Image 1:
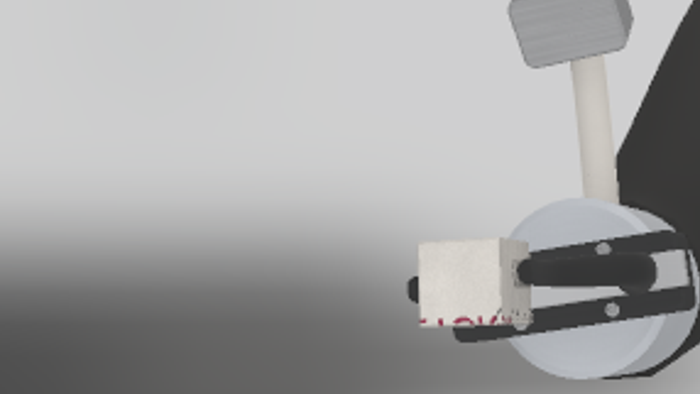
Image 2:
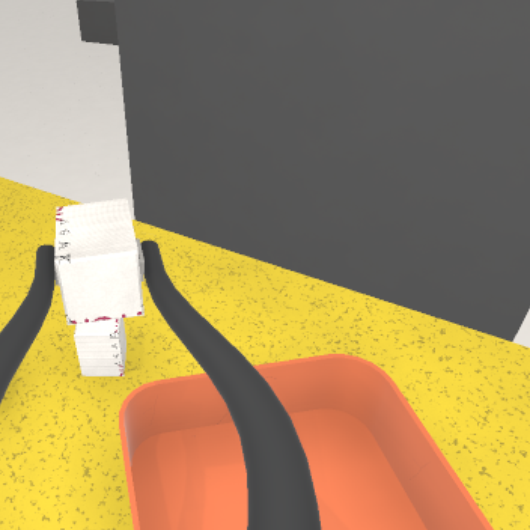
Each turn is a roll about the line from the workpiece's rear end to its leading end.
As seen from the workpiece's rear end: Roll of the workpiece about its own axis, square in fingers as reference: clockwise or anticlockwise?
anticlockwise
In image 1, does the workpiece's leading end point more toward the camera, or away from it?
toward
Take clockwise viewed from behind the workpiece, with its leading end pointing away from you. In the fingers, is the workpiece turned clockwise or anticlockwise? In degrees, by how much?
6° anticlockwise
